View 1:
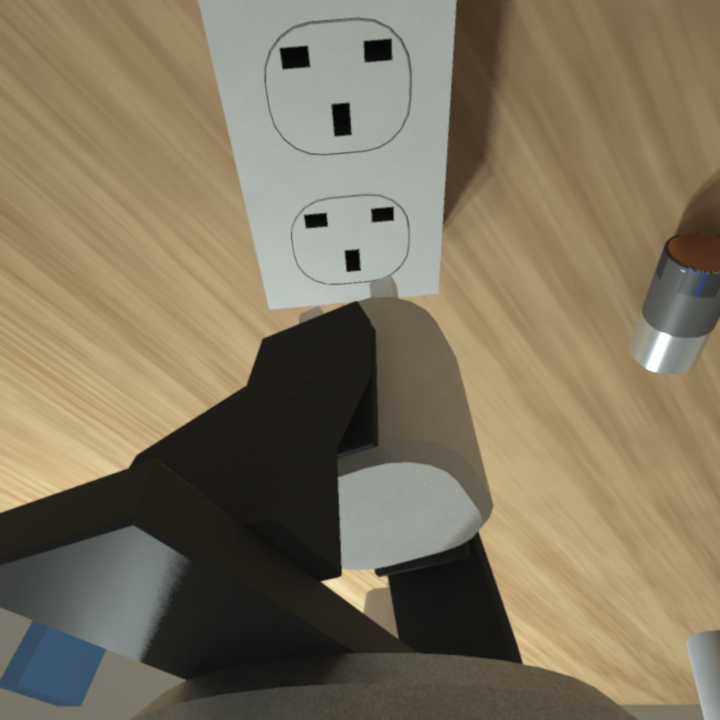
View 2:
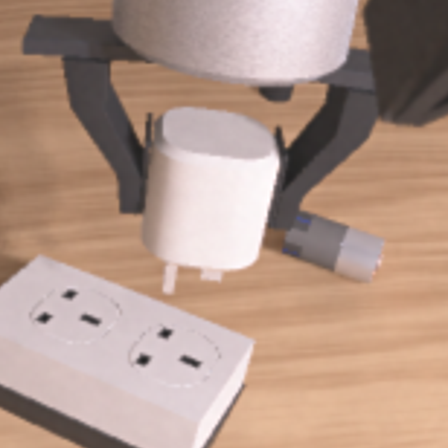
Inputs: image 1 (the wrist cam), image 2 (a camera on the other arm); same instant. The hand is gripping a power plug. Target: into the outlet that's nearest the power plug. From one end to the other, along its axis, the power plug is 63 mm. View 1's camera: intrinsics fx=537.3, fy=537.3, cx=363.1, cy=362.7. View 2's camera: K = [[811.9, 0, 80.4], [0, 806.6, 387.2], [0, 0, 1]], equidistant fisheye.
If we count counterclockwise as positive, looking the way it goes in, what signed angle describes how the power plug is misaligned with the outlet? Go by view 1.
24°

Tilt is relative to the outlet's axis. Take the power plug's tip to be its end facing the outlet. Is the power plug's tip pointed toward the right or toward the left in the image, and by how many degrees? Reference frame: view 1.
Toward the right, 2°

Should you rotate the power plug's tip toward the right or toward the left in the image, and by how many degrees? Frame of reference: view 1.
Toward the left, 2°
